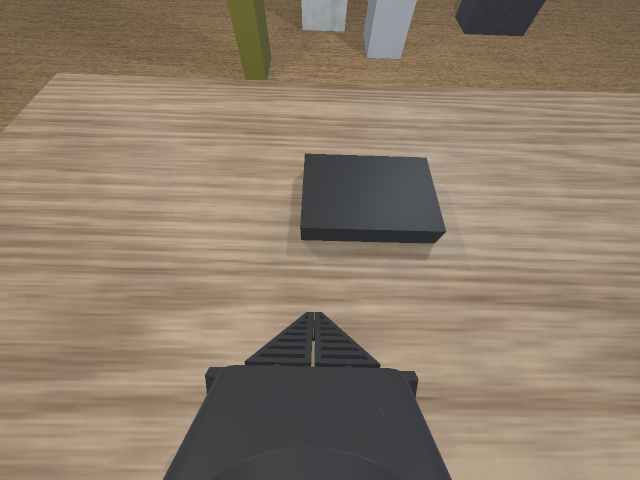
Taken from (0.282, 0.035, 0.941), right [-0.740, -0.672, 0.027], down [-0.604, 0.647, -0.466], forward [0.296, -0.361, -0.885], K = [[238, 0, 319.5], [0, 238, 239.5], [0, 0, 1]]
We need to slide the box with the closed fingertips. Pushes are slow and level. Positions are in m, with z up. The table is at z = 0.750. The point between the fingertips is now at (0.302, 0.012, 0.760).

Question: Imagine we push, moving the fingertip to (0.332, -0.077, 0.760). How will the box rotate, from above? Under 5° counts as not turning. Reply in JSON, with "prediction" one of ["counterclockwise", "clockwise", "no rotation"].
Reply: {"prediction": "no rotation"}

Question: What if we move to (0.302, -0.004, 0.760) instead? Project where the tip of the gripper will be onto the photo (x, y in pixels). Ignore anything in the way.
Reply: (329, 300)

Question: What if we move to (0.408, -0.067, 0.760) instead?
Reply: (290, 180)

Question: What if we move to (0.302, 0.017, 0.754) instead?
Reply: (310, 323)
